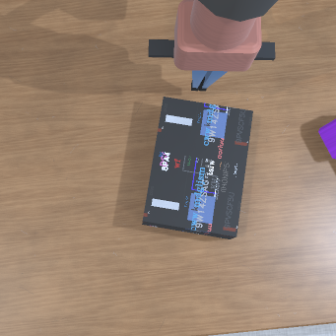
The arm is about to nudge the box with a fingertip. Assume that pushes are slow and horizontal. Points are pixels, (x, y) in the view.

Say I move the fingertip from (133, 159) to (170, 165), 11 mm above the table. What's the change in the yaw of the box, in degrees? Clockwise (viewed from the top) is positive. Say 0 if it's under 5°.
0
